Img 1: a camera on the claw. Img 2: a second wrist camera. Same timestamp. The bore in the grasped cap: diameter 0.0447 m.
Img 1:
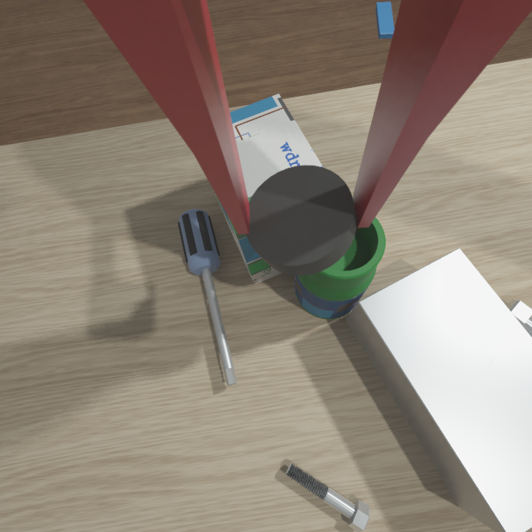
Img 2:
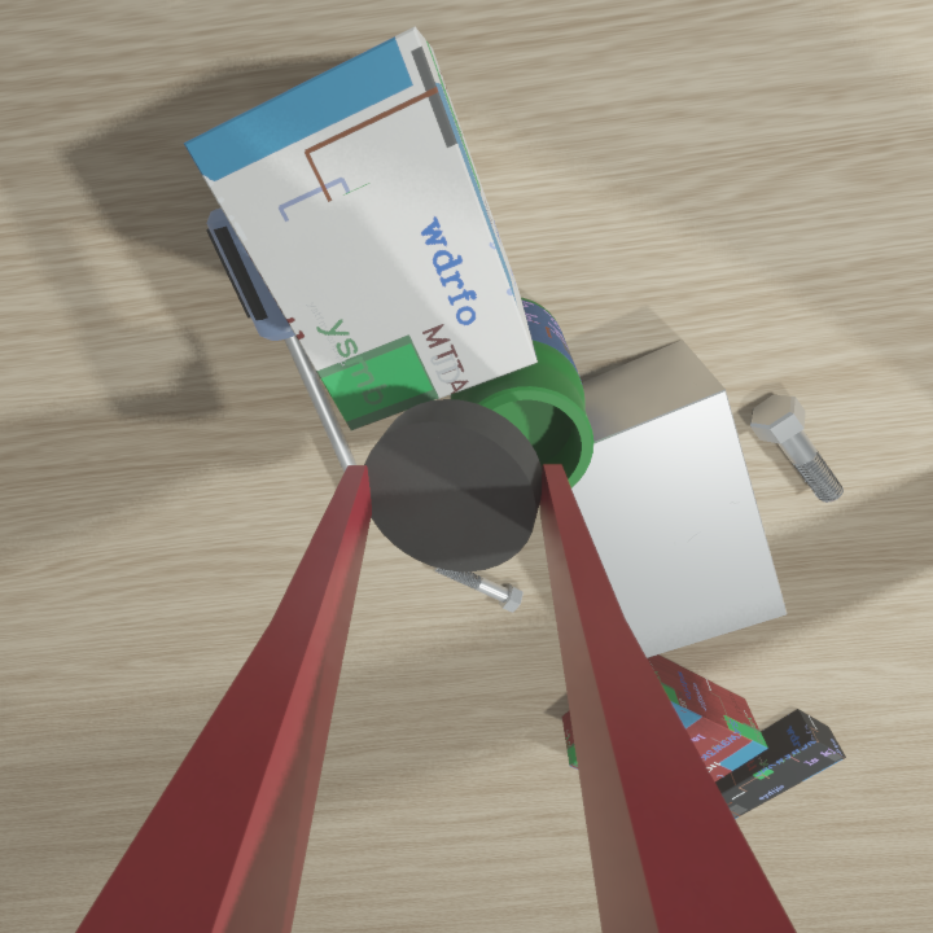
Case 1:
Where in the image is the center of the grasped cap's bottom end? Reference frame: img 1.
(303, 226)
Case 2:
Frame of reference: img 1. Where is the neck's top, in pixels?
(342, 238)
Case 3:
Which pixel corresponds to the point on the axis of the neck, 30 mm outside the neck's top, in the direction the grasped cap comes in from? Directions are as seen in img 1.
(351, 207)
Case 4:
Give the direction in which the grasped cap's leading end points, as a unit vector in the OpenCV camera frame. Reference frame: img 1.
[0.31, 0.33, 0.89]
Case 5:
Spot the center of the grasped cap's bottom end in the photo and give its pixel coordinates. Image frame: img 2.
(459, 475)
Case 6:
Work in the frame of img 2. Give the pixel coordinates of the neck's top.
(524, 451)
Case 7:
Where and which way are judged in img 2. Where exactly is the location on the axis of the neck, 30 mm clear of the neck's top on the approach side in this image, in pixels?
(533, 509)
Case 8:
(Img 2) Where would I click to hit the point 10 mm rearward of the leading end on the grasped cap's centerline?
(449, 495)
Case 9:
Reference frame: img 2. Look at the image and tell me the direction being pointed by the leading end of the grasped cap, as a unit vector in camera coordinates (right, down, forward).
[0.24, -0.52, 0.82]
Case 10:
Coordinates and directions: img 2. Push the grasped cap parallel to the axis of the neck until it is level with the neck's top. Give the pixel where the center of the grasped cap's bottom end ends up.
(459, 450)
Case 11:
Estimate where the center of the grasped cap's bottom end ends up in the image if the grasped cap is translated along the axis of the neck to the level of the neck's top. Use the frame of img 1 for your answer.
(302, 239)
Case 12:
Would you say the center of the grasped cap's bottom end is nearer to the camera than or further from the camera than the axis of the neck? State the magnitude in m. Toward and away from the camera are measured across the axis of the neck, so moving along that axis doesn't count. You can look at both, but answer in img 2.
0.0019 m nearer
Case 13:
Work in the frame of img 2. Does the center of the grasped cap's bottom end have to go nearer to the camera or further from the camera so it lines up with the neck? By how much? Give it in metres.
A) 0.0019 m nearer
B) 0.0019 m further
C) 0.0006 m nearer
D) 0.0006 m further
B
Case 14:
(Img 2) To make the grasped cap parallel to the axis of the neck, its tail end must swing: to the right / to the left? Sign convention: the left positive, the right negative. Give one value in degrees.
-14.3
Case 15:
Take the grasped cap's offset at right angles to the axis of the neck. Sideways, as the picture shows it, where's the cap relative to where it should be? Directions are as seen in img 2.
Too far left
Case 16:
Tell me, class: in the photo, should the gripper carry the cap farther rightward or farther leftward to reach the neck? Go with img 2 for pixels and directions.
It should carry it farther rightward.
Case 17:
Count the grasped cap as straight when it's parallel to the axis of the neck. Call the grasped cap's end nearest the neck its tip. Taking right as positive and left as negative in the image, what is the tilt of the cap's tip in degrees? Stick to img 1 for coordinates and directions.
13.9°
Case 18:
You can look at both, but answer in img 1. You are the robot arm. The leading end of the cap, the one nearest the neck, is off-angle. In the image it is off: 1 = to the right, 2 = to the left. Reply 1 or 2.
1
